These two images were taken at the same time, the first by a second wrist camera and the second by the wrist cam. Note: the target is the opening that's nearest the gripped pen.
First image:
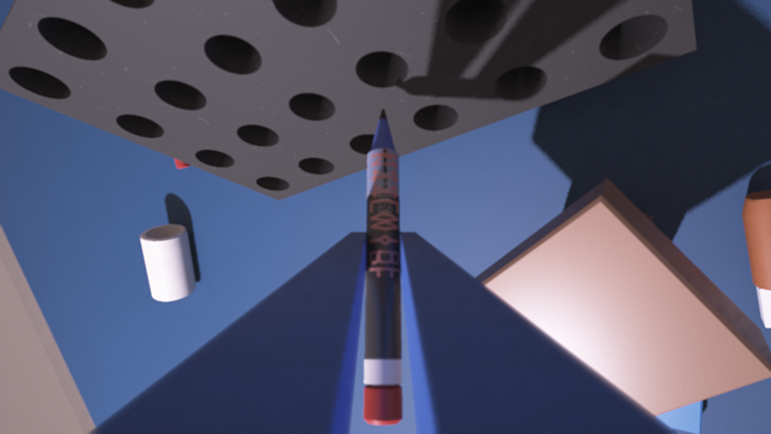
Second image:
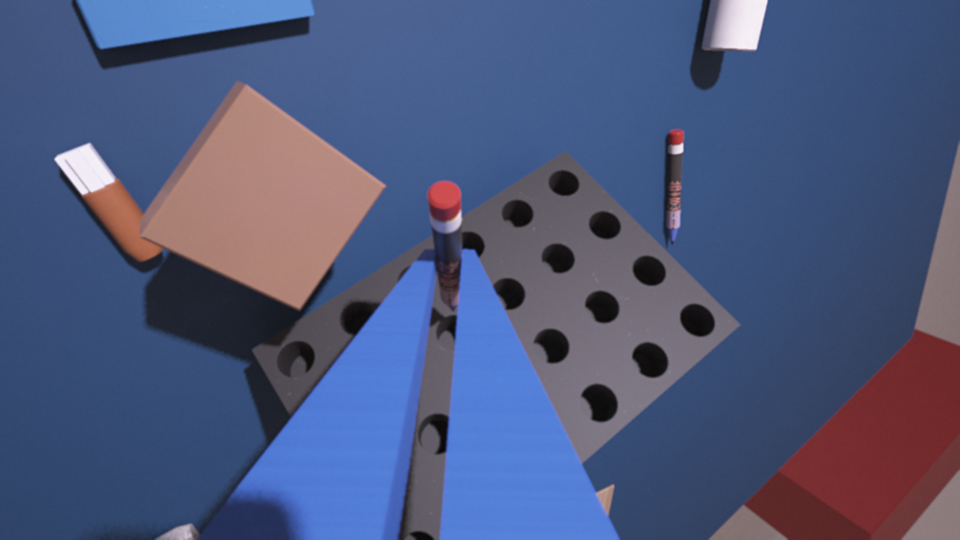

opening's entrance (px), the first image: (382, 70)
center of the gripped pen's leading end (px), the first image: (383, 109)
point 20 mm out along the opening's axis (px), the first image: (380, 124)
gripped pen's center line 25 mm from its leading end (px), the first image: (383, 181)
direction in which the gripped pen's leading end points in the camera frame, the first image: [0.00, -0.94, 0.33]
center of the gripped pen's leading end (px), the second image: (453, 310)
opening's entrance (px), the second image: (454, 331)
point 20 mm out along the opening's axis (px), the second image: (453, 317)
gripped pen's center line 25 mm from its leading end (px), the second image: (451, 286)
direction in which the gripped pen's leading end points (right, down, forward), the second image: [-0.01, 0.47, 0.88]
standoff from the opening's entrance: 9.7 mm
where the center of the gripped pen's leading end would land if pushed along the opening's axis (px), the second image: (453, 317)
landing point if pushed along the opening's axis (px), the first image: (383, 85)
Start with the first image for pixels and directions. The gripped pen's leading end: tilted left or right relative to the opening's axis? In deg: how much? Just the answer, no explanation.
1 degree left
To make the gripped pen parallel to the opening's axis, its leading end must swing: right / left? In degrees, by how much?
1 degree right
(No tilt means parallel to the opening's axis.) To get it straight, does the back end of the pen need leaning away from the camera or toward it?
Toward the camera
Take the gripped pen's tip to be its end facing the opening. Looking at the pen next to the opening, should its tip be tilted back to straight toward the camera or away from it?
Its tip should be tilted back away from the camera.
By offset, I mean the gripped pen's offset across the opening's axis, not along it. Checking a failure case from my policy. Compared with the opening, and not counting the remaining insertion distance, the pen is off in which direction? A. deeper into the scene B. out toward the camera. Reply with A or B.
A
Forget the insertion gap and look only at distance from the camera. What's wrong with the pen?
Too far from the camera.
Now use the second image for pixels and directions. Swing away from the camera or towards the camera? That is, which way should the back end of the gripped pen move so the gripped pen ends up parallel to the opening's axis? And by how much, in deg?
3 degrees towards
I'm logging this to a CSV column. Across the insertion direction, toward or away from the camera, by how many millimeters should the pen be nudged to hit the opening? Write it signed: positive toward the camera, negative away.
7.0
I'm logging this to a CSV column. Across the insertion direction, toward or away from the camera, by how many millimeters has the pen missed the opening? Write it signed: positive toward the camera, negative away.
-7.0
